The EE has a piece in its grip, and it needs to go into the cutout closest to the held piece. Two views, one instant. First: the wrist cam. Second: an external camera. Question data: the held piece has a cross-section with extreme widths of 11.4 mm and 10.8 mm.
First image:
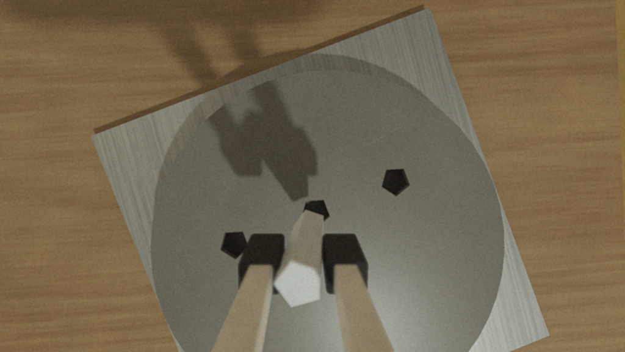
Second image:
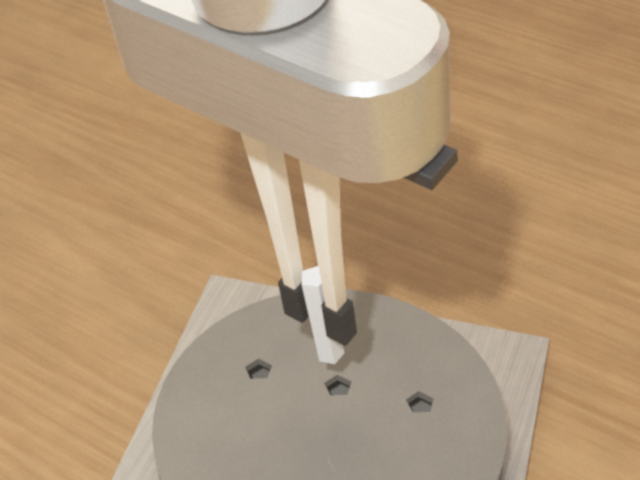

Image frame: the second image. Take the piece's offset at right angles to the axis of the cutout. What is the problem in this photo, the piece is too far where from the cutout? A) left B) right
A

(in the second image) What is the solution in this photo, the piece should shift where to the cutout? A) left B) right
B

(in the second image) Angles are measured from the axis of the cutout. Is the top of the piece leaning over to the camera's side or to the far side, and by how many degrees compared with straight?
To the camera's side, 2 degrees.

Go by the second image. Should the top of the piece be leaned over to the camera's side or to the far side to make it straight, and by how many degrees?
To the far side, 2 degrees.

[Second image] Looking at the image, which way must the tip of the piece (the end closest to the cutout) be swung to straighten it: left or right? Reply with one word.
left

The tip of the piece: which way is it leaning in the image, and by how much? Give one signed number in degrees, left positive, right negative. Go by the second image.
-7°

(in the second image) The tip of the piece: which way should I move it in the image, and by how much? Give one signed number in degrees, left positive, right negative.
7°

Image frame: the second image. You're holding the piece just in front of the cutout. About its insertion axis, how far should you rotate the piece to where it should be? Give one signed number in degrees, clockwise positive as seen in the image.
-21°
